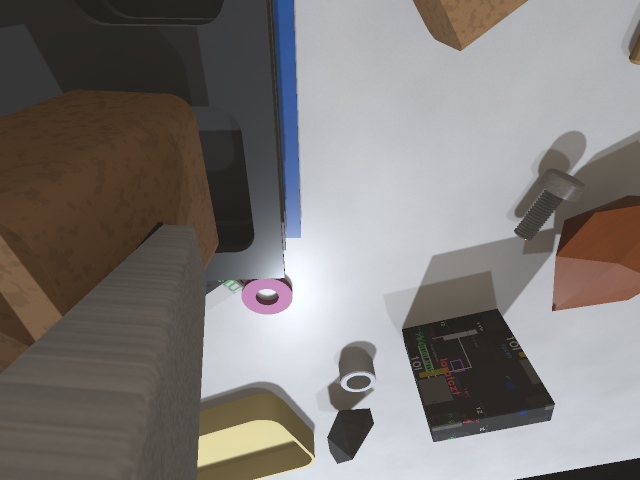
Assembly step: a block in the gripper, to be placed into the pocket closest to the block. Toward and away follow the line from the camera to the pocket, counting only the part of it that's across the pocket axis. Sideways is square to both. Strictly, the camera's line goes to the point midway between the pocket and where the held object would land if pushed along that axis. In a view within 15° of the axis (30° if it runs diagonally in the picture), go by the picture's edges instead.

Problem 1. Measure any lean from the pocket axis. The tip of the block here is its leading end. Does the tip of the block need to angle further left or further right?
Further left

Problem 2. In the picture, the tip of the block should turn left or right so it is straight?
left

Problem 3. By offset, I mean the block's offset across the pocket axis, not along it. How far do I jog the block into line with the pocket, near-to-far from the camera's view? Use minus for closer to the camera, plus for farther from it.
+4.2 mm

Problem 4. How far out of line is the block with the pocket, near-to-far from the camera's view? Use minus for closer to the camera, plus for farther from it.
-4.2 mm

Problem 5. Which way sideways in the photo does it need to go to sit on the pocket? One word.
right

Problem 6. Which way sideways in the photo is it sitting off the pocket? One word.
left
